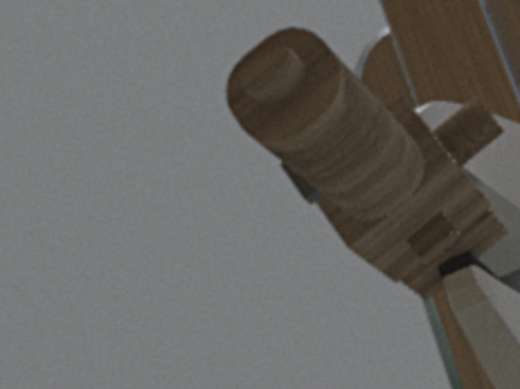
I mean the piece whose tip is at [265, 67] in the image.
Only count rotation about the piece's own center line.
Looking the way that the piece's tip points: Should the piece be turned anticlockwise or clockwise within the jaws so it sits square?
Anticlockwise
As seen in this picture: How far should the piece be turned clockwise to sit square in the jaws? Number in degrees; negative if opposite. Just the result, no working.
17
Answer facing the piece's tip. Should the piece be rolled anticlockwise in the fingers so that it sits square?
No
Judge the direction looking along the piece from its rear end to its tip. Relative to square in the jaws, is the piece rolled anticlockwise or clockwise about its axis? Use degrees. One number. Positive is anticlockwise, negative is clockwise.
-17
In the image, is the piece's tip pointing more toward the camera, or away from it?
Toward
